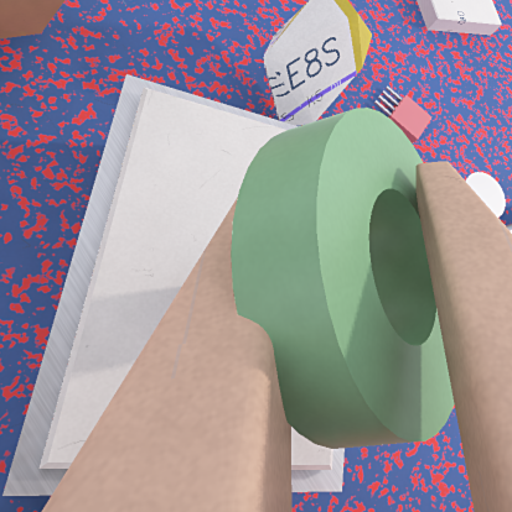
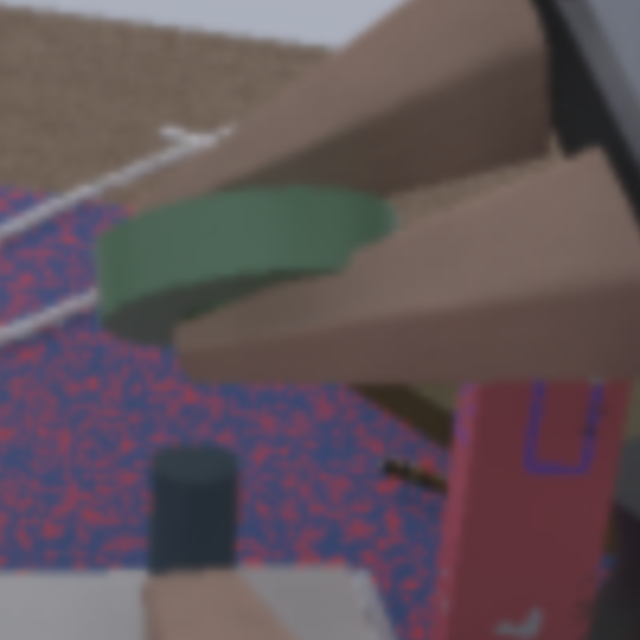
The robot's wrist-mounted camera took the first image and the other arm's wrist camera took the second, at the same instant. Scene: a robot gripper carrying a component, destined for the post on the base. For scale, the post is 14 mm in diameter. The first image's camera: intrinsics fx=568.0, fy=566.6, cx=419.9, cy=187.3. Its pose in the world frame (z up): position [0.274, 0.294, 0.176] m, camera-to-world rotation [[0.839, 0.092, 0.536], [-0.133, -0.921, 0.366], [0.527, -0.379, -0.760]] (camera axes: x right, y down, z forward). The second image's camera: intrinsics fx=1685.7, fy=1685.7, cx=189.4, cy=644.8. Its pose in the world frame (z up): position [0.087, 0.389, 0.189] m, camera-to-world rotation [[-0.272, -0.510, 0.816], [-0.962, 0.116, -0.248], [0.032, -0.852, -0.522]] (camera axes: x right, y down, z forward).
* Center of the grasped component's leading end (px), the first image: x=335, y=279
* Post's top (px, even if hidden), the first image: x=281, y=270
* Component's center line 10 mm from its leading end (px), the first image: x=397, y=266
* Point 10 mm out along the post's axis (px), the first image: x=301, y=254
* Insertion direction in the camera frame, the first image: [-0.53, 0.38, 0.76]
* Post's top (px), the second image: x=195, y=462
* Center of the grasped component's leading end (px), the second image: x=253, y=313
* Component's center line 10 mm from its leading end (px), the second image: x=246, y=245
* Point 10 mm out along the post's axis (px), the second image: x=197, y=401
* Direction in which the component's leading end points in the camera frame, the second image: [0.09, 0.99, -0.04]
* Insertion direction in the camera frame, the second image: [-0.03, 0.85, 0.52]
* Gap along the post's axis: 23.5 mm
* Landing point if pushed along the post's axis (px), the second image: x=245, y=459
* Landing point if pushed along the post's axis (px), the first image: x=280, y=313
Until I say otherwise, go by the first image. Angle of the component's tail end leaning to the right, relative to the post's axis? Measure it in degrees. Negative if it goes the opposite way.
+34
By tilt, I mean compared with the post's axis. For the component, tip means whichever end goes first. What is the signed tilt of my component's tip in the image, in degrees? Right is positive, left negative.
-34°
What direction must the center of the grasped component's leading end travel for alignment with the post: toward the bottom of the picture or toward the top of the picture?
Up
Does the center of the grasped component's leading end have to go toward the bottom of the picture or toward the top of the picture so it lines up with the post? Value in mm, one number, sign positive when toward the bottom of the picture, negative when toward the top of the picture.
-7.7
